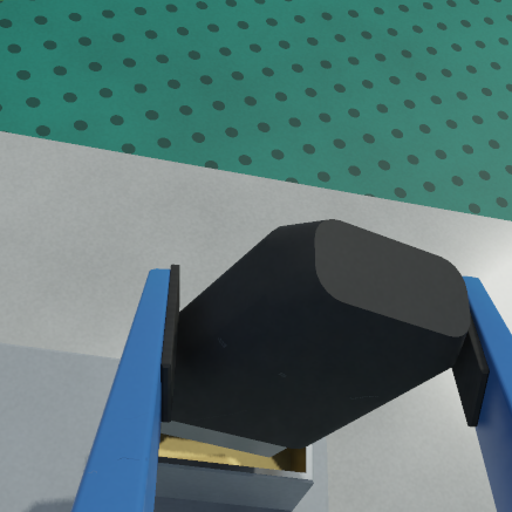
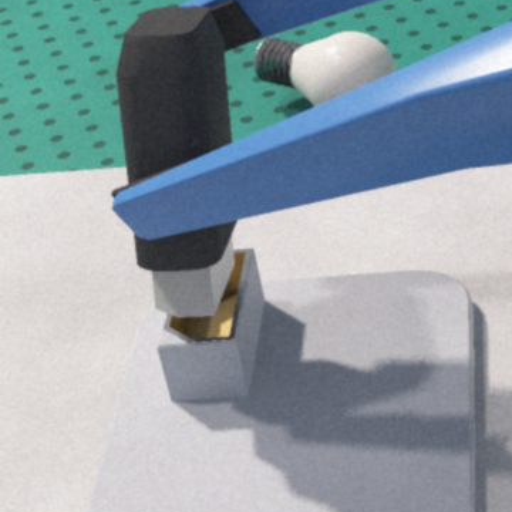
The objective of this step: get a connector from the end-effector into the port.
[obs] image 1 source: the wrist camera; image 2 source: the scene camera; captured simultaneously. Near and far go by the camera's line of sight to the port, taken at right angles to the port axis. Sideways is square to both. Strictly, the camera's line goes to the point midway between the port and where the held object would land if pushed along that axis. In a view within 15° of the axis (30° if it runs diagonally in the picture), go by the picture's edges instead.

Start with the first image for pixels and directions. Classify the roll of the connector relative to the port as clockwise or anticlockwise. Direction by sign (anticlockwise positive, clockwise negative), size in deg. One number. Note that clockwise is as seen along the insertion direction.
1.1
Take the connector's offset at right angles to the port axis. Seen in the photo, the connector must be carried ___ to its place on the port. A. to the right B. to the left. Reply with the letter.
A
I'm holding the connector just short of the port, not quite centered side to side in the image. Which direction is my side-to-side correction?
Rightward.
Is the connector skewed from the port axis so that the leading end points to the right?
no
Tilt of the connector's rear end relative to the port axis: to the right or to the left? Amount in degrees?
16.4 deg right
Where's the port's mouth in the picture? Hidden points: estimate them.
(233, 431)
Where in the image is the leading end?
(204, 409)
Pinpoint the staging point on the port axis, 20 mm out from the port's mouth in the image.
(264, 375)
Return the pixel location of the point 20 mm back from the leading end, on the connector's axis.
(270, 364)
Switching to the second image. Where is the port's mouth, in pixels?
(207, 294)
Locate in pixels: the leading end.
(195, 290)
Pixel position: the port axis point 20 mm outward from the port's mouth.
(186, 207)
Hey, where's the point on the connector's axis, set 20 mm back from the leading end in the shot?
(184, 184)
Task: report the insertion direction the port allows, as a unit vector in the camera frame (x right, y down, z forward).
[0.07, 0.83, 0.56]
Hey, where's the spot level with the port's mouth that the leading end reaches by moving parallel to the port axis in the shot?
(201, 316)
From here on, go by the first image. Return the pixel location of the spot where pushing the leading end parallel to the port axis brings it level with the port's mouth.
(196, 425)
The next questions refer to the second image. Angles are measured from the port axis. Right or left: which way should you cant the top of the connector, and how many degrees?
Left, 7.3 degrees
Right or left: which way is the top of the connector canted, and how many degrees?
Right, 7.3 degrees
